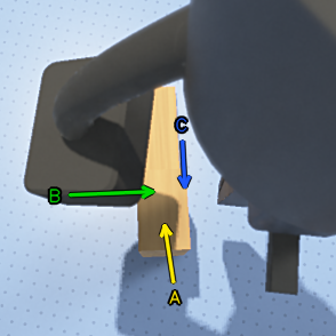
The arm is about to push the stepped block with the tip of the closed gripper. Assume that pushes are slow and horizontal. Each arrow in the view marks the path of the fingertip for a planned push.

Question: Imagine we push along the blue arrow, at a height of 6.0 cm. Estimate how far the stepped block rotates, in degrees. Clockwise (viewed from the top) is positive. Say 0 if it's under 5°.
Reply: 10

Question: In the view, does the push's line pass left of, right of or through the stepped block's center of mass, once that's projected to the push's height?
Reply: Right of it

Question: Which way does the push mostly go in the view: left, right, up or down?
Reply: down

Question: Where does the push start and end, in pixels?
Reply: From (182, 141) to (184, 186)
